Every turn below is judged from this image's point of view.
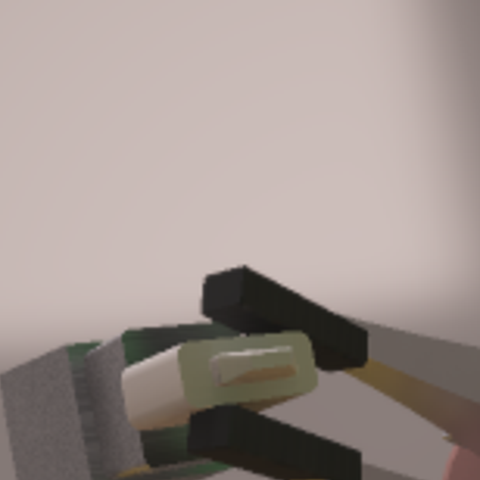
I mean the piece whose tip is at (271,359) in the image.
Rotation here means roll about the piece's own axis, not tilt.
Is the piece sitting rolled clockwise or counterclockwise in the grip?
counterclockwise

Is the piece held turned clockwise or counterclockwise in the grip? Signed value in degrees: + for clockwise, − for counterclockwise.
-18.8
